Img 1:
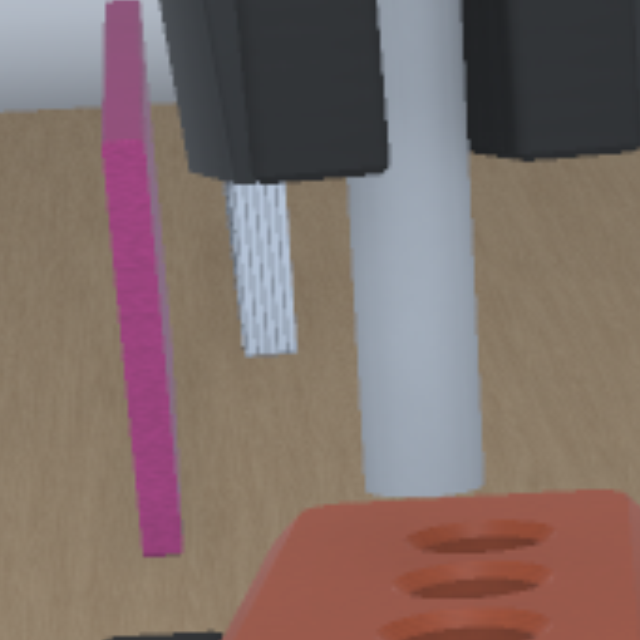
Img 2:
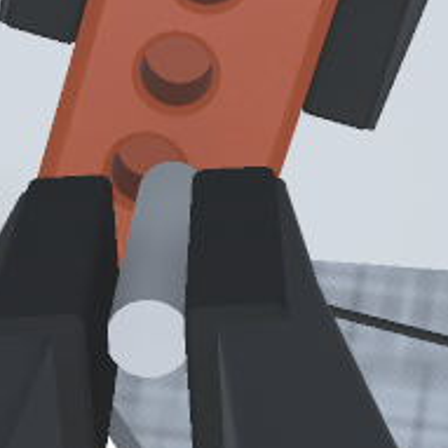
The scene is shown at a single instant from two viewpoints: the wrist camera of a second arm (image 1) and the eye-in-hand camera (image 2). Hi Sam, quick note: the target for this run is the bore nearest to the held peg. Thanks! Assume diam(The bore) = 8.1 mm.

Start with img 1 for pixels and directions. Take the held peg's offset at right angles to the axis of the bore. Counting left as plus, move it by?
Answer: -3.4 mm
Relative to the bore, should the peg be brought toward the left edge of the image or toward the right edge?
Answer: It should be brought toward the right edge.
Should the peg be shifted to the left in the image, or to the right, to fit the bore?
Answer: It should be shifted to the right.
